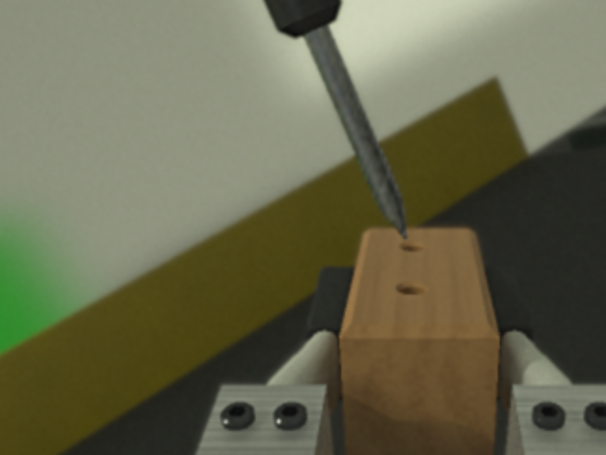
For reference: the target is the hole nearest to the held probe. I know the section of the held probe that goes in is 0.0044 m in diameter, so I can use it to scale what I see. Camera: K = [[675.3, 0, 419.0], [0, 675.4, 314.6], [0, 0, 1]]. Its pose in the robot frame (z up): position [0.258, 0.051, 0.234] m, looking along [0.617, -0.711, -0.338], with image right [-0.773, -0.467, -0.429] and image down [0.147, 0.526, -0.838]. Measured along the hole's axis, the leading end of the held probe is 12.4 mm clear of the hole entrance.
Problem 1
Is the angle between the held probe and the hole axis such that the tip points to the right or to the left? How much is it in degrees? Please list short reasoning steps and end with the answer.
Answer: Tip at [405, 238]
30 mm back along its center line: [332, 69]
If it were straight, that would be at [403, 55]
The difference has a component of 71.9 px to the left
At about 6.39 px/mm, that's 71.9 / 6.39 = 11.3 mm
Its rear end leans asin(11.3 / 30) = 22° that way, so its tip points to the right
Answer: Right, 22°

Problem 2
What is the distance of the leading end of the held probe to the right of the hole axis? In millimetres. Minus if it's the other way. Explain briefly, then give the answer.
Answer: Tip at [405, 238], hole at [411, 288]
Gap along the axis ≈ 12.4 mm
Pushed straight in, it lands at [406, 302]
Its miss has a component of 5.7 px to the left
Scale that way ≈ 5.34 px/mm
Offset = 5.7 / 5.34 = 1.1 mm
Answer: -1.1

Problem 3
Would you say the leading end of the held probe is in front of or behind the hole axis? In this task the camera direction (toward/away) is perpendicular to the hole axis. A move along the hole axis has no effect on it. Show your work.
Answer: Tip at [405, 238], hole at [411, 288]
Gap along the axis ≈ 12.4 mm
Pushed straight in, it lands at [406, 302]
Its miss has a component of 14.8 px toward the viewer
Scale that way ≈ 2.16 px/mm
Offset = 14.8 / 2.16 = 6.9 mm
Answer: In front

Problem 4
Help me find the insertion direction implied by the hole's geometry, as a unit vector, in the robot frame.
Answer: [0.40, 0.17, -0.90]

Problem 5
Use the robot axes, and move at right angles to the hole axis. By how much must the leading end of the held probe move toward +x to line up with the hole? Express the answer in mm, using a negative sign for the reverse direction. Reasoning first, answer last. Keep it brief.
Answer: Move to the right ≈ 1.1 mm, along [-0.76, -0.48, -0.43]
Move away from the viewer ≈ 6.8 mm, along [0.51, -0.86, 0.06]
x: 1.1 × -0.76 + 6.8 × 0.51 = 2.6 mm
Answer: +2.6

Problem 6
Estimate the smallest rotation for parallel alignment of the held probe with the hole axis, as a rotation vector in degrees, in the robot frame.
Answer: [10, -20, 1]

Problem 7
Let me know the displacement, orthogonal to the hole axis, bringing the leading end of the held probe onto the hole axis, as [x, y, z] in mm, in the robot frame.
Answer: [2.6, -6.4, 0.0]

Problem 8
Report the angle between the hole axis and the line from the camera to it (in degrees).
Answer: 67°

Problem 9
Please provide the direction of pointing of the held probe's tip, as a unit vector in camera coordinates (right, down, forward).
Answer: [0.38, 0.85, 0.38]

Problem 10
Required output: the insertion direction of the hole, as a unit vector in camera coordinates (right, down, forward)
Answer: [0.00, 0.90, 0.43]
